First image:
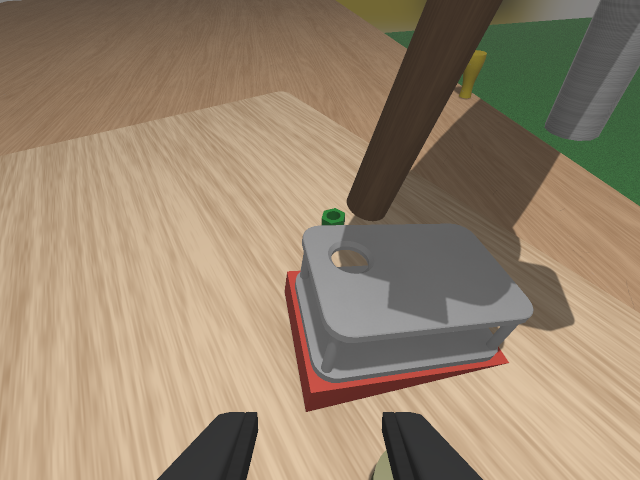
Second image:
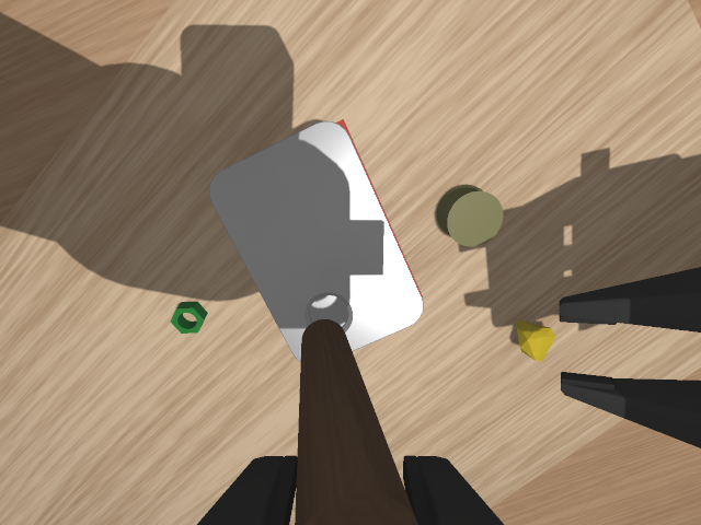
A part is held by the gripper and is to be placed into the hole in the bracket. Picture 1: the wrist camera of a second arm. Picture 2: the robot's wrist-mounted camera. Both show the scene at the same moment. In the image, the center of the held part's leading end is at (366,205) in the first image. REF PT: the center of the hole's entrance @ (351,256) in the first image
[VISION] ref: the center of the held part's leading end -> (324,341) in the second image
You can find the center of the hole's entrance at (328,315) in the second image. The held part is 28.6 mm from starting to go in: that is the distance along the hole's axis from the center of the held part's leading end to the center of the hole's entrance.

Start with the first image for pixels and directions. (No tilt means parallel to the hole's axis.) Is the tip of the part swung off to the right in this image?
No.

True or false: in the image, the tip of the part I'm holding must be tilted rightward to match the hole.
True

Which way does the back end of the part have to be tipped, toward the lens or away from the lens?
Away from the lens

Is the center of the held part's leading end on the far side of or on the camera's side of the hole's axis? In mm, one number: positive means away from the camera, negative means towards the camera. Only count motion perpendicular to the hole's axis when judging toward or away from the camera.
+0.1
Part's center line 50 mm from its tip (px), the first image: (423,86)
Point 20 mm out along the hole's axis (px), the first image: (361,222)
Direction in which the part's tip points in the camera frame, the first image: [-0.23, 0.64, 0.73]
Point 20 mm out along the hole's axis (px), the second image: (325,332)
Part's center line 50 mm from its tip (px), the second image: (334,401)
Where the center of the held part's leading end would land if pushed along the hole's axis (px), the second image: (328,315)
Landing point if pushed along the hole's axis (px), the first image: (351,256)

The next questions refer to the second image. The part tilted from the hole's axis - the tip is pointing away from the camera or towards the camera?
Away

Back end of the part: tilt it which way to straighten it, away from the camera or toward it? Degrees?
Away from the camera, 7°
